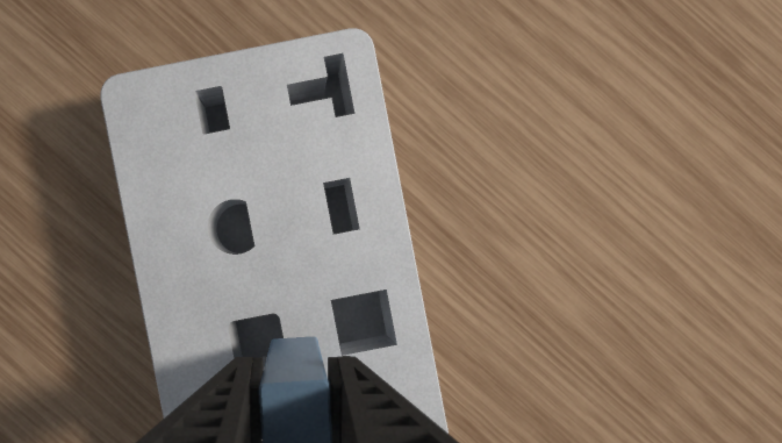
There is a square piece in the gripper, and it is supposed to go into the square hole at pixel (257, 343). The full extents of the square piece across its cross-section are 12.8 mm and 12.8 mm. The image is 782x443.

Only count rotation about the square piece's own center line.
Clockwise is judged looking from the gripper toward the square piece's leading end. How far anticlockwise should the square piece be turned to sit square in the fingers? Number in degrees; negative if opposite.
-3

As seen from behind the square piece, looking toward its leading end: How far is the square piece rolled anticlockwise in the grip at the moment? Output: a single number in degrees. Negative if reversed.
3
